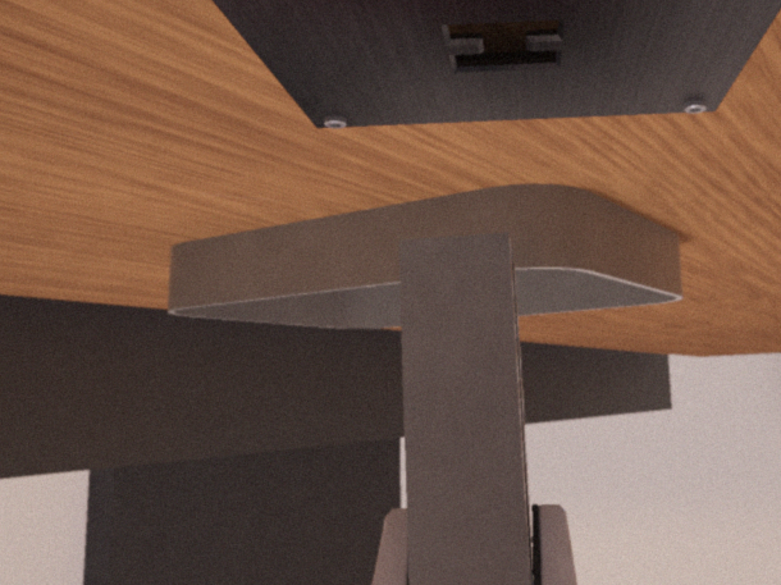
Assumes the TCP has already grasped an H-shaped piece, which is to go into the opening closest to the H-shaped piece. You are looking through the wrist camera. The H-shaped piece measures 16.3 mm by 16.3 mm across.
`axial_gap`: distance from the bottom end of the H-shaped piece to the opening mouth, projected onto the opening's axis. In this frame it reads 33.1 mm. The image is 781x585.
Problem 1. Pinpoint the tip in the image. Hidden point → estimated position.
(460, 247)

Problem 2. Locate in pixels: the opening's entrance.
(504, 48)

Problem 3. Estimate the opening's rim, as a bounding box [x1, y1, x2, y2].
[448, 22, 558, 70]

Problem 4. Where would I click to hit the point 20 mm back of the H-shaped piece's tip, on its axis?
(465, 376)

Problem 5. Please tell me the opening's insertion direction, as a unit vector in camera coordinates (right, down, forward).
[-0.03, -0.98, 0.17]

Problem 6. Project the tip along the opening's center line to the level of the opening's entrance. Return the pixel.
(455, 49)

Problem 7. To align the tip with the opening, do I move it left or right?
Right

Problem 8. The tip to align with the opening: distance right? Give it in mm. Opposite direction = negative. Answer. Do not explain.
8.1

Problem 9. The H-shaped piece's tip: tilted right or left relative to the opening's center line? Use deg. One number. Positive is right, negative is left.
-1

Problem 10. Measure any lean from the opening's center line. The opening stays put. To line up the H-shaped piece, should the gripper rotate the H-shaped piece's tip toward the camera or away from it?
Rotate the tip 2° toward the camera.

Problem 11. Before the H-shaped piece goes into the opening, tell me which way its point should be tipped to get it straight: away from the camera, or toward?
Toward

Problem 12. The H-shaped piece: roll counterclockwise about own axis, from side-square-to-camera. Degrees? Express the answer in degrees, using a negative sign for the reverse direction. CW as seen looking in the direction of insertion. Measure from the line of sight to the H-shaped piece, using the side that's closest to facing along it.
6

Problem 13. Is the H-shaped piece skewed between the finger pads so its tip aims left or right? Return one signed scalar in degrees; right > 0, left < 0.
-2

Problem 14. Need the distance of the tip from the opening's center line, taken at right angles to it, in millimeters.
8.1
